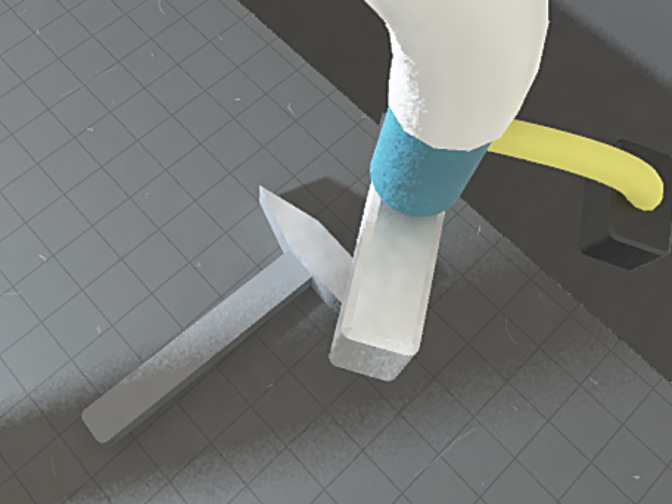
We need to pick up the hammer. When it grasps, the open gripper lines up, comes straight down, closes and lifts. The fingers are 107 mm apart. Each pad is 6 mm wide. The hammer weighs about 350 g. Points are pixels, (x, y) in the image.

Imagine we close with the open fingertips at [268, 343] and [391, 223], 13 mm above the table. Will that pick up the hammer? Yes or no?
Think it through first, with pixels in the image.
Way in: clear.
The fingers overlap it by 10 mm from their tips.
Width at the pads: 23 mm
Once gripped, the pads press on it about 5° from head-on.
Weight: about 350 g
Center of mass: [307, 266], 18 mm horizontally from the middle of where it's gripped
The pads can hold that.
Answer: Yes
